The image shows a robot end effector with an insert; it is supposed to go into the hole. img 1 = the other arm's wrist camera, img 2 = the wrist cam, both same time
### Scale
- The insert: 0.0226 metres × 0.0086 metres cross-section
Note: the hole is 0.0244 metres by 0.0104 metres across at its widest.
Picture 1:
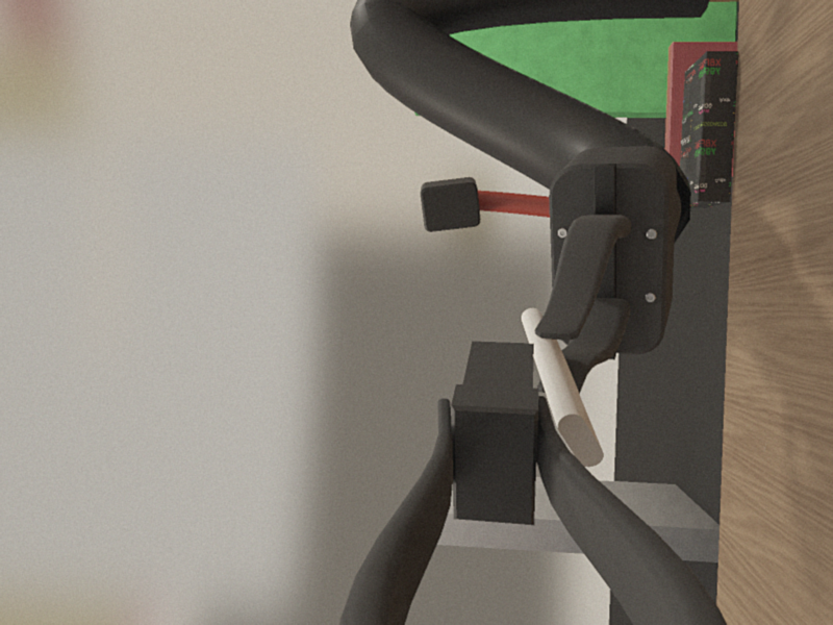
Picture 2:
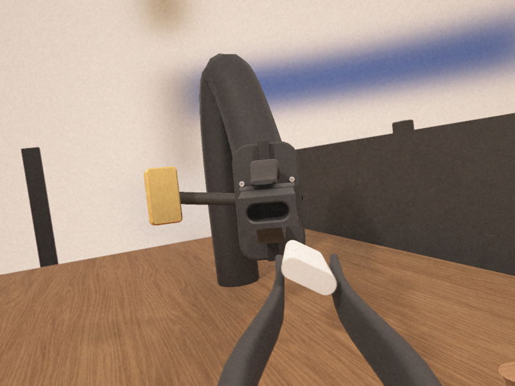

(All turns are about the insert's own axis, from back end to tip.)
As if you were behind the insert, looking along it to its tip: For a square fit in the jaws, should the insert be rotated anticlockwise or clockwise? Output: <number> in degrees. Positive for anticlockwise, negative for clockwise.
26
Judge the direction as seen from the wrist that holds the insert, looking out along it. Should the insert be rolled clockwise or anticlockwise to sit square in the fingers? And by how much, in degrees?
anticlockwise, 26°
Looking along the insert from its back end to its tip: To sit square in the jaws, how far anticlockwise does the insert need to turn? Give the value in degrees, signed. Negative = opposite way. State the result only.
26
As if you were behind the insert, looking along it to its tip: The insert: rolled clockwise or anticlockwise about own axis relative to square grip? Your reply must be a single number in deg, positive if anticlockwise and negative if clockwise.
-26
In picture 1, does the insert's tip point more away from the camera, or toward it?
toward
